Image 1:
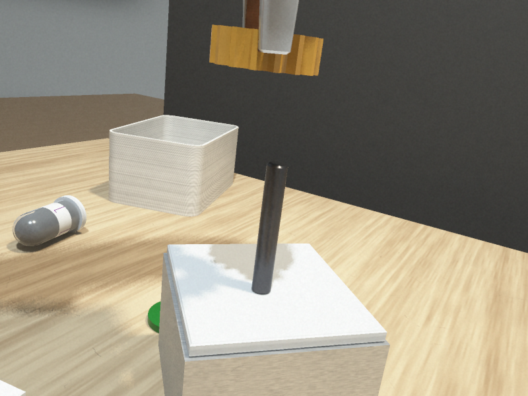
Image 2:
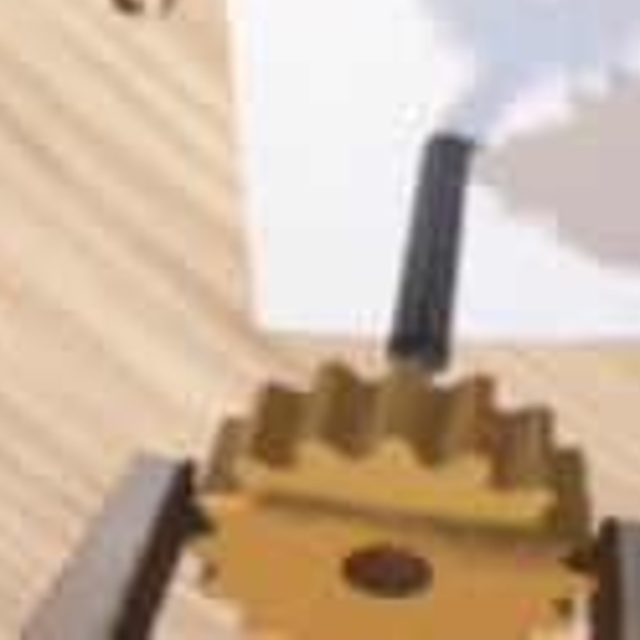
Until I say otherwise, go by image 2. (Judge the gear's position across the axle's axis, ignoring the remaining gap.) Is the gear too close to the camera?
Yes.
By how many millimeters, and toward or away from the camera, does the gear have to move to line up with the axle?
10 mm away from the camera.
